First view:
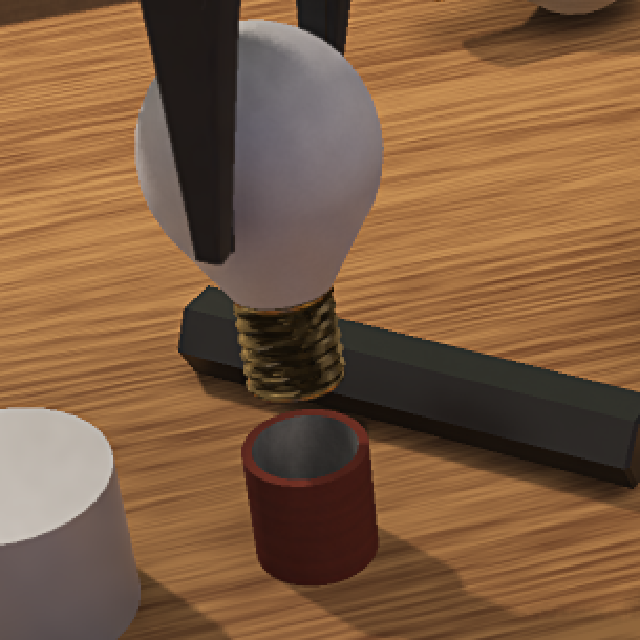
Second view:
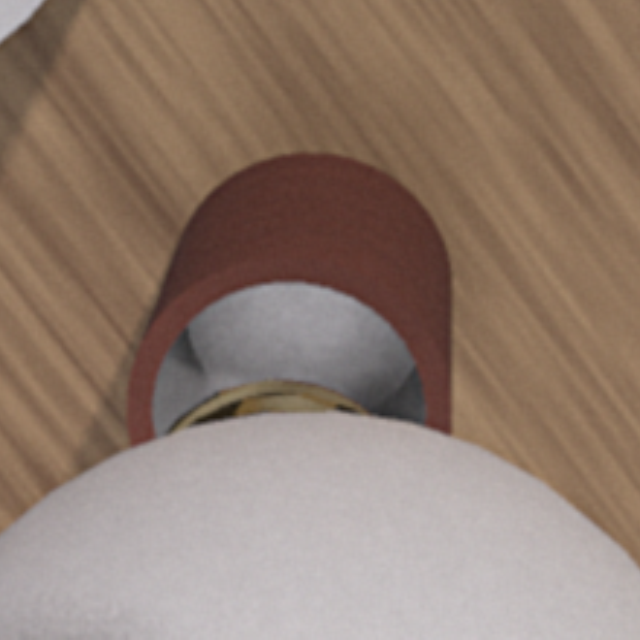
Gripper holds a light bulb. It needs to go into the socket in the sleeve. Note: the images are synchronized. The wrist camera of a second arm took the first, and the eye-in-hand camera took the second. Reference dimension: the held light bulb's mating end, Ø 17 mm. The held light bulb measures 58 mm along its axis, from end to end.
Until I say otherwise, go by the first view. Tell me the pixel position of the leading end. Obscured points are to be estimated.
(296,381)
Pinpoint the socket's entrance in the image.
(305,447)
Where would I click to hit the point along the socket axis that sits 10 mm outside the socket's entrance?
(299,398)
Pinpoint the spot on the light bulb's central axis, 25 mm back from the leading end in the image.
(273,239)
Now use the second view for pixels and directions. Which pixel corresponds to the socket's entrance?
(289,412)
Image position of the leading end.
(275,508)
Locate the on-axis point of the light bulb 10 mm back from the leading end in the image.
(280,581)
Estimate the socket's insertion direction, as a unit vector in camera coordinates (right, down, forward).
[0.00, -0.17, 0.99]
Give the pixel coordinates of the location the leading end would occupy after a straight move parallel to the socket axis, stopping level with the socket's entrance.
(292,410)
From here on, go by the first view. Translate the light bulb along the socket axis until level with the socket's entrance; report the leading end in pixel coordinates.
(304,446)
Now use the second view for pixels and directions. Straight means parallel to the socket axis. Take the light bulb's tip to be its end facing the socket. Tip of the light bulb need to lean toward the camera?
Yes
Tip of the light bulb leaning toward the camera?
No
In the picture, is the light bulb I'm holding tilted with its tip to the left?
Yes
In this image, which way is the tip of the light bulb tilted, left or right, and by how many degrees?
Left, 5.4 degrees
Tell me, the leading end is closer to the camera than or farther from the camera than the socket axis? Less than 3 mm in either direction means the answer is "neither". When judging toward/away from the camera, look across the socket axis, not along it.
neither
